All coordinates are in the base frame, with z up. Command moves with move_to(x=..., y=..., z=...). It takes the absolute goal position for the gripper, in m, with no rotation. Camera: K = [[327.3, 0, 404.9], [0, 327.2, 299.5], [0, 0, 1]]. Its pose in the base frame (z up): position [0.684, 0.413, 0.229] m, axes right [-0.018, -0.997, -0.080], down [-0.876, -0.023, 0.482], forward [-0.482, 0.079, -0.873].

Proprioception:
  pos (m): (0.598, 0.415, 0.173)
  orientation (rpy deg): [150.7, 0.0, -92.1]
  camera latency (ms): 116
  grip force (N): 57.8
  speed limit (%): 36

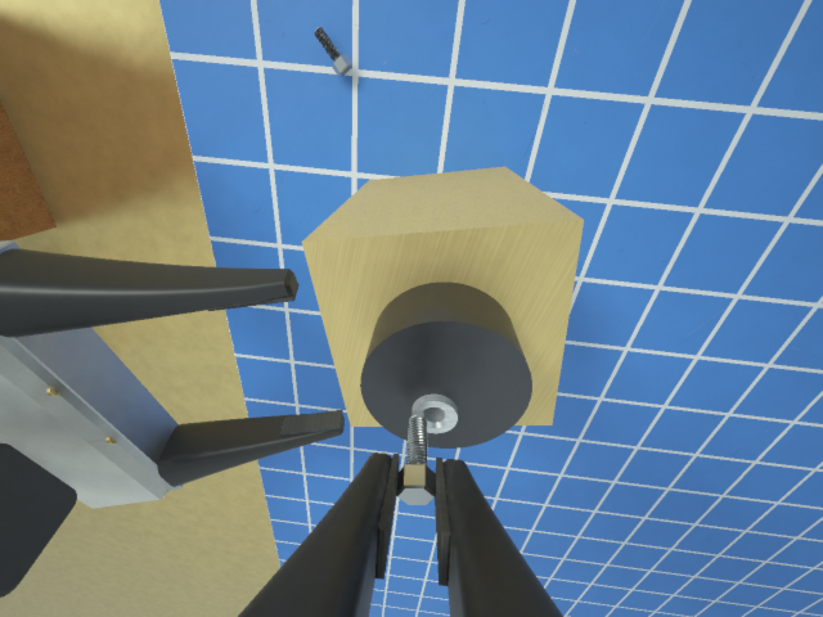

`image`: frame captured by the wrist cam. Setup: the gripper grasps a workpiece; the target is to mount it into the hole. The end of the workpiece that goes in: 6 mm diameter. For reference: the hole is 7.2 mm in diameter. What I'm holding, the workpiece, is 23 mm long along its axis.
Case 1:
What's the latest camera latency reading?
116 ms
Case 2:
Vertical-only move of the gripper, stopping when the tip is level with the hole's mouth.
move_to(x=0.598, y=0.415, z=0.172)
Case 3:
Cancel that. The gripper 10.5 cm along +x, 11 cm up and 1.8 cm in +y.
move_to(x=0.703, y=0.433, z=0.283)
